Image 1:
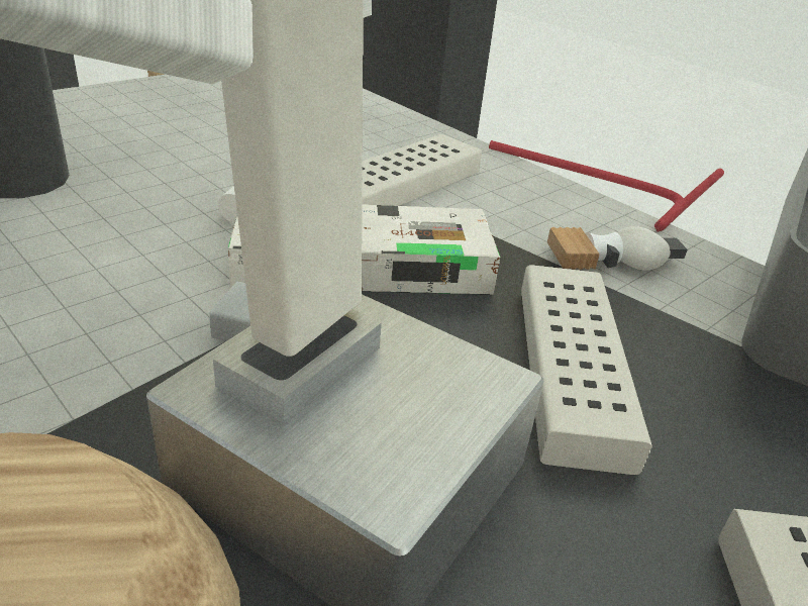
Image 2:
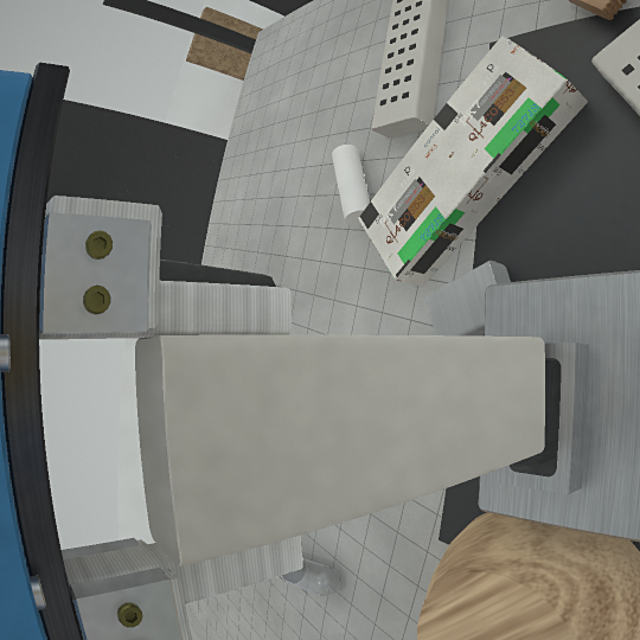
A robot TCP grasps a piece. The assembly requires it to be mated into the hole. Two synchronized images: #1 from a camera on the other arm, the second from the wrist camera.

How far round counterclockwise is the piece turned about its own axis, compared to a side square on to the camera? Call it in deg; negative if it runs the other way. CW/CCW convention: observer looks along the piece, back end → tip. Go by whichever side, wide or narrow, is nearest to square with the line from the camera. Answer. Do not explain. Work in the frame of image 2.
-11

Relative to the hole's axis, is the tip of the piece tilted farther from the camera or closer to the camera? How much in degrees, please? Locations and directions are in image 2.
Closer, 1 degree

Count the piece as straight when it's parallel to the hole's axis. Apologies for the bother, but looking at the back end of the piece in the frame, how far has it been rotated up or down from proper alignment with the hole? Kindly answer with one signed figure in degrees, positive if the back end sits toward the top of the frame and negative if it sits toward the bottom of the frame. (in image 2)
-4°

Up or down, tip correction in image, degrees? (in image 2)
Down 4°

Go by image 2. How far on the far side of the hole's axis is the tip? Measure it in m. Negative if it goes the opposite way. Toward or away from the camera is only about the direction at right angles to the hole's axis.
0.0022

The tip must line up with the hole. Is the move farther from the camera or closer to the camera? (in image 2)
Closer

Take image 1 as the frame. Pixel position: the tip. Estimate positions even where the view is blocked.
[308, 317]

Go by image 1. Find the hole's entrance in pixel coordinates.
[301, 339]

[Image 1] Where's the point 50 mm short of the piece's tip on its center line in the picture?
[301, 182]

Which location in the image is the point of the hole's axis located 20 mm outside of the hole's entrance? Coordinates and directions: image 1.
[301, 288]

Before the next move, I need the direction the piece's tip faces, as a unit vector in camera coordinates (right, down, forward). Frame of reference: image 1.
[-0.04, 0.79, 0.61]

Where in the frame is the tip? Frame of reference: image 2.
[522, 394]

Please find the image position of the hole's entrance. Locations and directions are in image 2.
[534, 416]

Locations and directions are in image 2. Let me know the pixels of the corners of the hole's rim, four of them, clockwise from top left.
[512, 357], [561, 357], [556, 478], [507, 470]

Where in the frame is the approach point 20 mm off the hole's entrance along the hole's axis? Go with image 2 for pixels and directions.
[503, 420]

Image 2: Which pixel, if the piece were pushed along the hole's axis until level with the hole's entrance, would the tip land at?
[527, 394]

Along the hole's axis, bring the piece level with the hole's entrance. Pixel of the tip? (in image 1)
[308, 325]

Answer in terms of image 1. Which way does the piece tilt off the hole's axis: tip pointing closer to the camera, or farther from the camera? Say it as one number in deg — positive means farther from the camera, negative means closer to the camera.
3

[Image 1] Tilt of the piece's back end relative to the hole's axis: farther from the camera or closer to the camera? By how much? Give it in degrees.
Closer, 3 degrees
